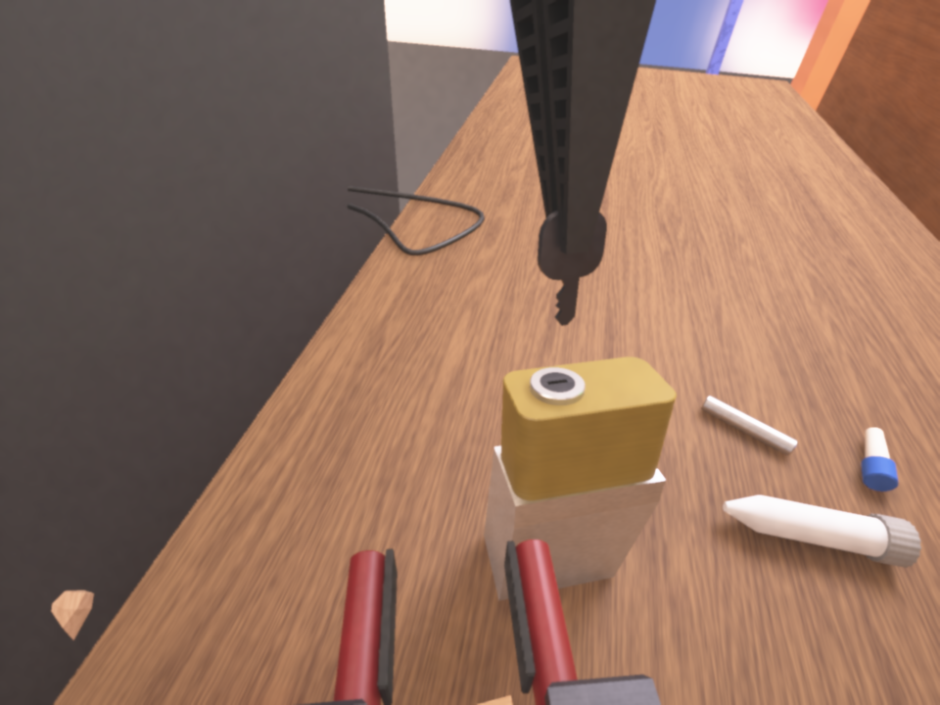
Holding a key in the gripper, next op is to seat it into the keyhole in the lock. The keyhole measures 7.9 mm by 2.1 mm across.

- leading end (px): (563, 324)
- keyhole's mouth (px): (557, 382)
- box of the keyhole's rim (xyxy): [546, 379, 568, 384]
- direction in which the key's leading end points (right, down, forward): [0.01, 0.85, 0.52]
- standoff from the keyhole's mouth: 25.3 mm
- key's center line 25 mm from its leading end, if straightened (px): (570, 257)
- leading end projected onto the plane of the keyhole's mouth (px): (557, 381)

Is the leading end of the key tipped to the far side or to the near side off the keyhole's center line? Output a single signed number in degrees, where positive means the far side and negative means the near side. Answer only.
0
